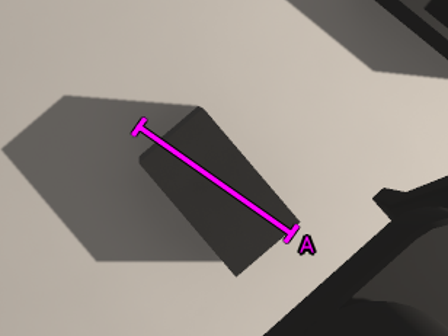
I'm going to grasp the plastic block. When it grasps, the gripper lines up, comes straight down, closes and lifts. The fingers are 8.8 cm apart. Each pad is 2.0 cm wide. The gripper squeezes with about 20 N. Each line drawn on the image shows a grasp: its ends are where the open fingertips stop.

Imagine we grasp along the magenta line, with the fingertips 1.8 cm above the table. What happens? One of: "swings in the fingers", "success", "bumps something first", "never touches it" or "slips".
success
